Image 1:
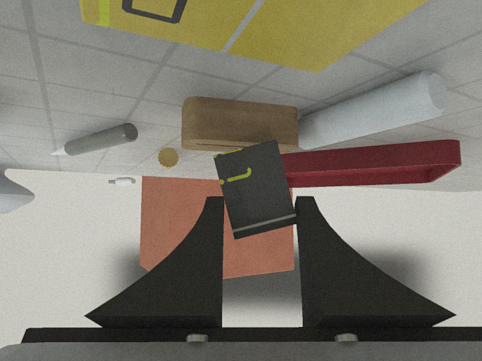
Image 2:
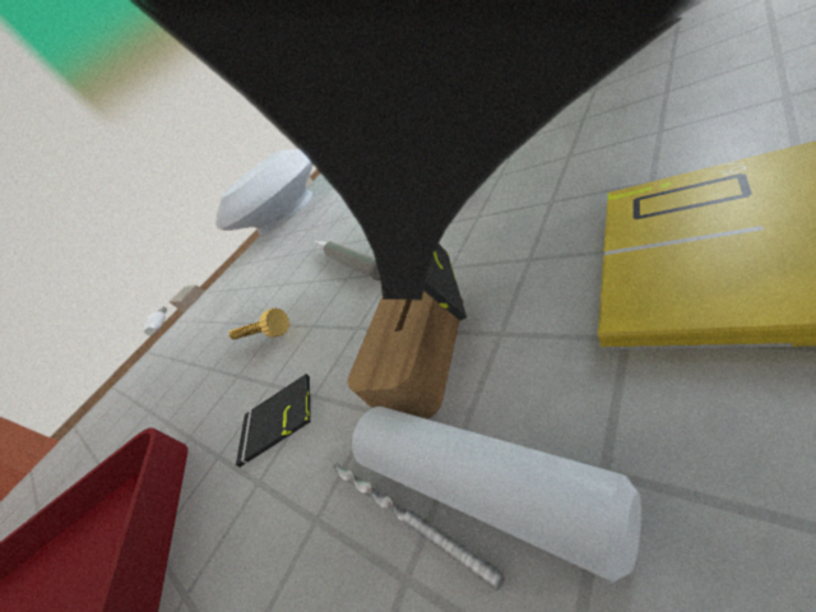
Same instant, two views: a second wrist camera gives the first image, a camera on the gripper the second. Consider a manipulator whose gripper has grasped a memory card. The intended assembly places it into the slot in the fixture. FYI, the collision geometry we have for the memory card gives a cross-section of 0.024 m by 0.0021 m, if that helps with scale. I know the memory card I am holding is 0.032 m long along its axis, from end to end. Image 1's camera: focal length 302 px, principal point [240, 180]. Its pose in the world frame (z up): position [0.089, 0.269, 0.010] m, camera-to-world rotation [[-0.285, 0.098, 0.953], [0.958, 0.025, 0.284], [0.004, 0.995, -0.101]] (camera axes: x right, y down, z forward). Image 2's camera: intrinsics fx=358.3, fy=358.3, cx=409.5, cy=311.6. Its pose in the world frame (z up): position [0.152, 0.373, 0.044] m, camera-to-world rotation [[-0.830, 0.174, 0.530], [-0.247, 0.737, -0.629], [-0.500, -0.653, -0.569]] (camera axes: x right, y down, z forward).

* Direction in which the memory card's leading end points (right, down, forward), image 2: [0.59, 0.42, 0.69]
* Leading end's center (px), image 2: [454, 285]
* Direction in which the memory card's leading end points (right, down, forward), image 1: [-0.25, -0.97, -0.02]
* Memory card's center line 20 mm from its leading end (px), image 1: [258, 200]
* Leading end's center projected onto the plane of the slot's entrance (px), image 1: [244, 135]
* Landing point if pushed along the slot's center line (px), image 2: [460, 295]
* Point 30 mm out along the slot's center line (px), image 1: [224, 216]
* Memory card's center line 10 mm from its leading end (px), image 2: [434, 266]
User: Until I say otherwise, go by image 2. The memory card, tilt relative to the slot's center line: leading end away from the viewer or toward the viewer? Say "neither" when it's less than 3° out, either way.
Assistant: Away
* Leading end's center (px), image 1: [244, 147]
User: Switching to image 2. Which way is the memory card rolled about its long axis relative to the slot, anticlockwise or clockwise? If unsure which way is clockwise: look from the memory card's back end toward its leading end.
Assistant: Anticlockwise
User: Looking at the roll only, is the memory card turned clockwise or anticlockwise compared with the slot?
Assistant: Anticlockwise
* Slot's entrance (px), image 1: [224, 145]
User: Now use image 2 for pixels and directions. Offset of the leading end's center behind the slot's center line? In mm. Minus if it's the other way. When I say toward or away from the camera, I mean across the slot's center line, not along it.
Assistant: -13.1
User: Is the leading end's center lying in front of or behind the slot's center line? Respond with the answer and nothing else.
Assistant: In front
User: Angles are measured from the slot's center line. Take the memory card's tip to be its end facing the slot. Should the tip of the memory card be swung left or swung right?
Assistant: It should be swung left.
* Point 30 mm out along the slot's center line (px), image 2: [352, 226]
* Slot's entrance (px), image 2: [408, 301]
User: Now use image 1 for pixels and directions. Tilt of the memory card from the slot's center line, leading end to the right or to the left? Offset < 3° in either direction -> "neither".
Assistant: Left
